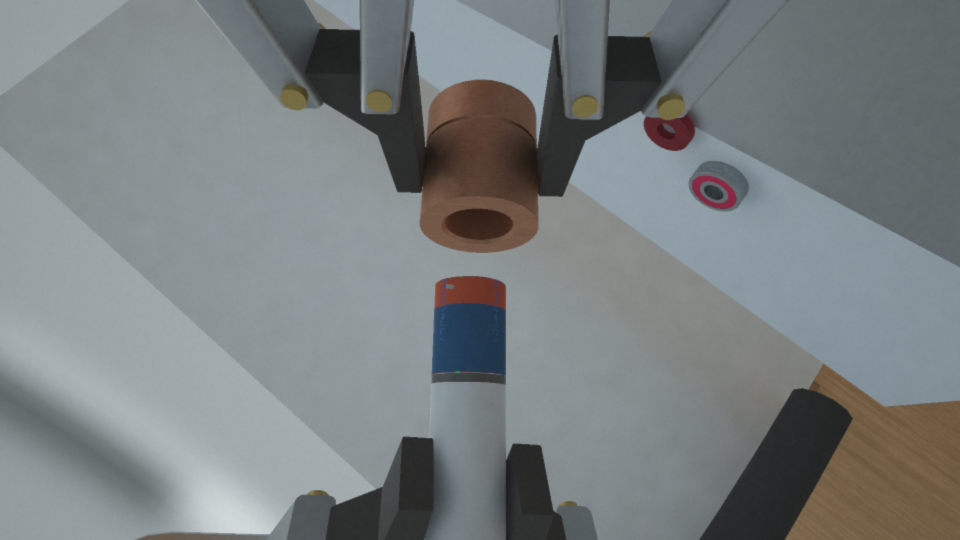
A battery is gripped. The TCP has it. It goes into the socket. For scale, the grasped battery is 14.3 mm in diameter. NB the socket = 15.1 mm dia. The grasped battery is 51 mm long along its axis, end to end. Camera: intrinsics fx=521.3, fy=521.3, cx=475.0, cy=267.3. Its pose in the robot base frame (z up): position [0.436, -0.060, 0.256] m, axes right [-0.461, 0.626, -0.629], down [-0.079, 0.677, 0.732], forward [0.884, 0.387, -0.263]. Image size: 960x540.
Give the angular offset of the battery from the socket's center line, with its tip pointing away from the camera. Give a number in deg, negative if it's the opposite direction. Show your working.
If it were straight, the battery would be seen about 68° from end-on
It's seen about 75° from end-on
Its back end leans 75 - 68 = 7° away from the camera, so its tip points towards the camera
Answer: -7

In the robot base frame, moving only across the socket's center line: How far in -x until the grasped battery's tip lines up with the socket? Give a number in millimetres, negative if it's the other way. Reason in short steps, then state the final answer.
Move right ≈ 1.4 mm, along [-0.46, 0.65, -0.60]
Move away from the camera ≈ 4.1 mm, along [0.78, 0.62, 0.06]
x: 1.4 × -0.46 + 4.1 × 0.78 = 2.6 mm
Answer: -2.6

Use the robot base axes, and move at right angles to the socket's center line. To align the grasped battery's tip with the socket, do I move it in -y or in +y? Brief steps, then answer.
Move right ≈ 1.4 mm, along [-0.46, 0.65, -0.60]
Move away from the camera ≈ 4.1 mm, along [0.78, 0.62, 0.06]
y: 1.4 × 0.65 + 4.1 × 0.62 = 3.5 mm
Answer: +y

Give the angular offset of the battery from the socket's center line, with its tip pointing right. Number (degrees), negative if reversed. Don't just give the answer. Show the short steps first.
Tip at (470, 284)
30 mm back along its center line: (467, 440)
If it were straight, that would be at (465, 440)
The difference has a component of 2.4 px right
At about 5.49 px/mm, that's 2.4 / 5.49 = 0.4 mm
Its back end leans asin(0.4 / 30) = 1° that way, so its tip points left
Answer: -1

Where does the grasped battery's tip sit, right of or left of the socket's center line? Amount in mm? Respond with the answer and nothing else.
1.4 mm left

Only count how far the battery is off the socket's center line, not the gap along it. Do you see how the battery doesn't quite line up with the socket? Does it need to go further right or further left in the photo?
It needs to go further right.

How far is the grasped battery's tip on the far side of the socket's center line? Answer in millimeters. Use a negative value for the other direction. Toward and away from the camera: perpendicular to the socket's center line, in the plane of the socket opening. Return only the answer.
-4.1

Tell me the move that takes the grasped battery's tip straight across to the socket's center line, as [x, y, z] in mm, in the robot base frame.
[2.6, 3.4, -0.6]

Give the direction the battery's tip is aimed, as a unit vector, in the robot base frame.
[0.32, -0.52, -0.79]

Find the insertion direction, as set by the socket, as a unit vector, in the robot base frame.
[0.41, -0.45, -0.79]

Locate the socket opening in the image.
(478, 227)

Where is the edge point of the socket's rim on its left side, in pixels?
(444, 226)

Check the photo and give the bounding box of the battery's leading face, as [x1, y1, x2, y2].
[435, 274, 505, 293]

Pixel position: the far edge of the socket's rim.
(478, 242)

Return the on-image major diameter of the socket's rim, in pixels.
68

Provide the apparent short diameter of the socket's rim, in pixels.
32

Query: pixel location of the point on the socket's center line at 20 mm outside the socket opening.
(476, 313)

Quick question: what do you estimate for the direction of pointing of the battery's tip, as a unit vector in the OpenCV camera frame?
[0.02, -0.96, 0.29]

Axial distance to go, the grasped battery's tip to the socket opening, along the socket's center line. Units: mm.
15.3 mm

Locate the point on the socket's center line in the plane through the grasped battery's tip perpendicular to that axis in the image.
(477, 292)

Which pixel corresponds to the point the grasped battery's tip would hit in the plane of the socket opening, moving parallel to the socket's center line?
(472, 218)
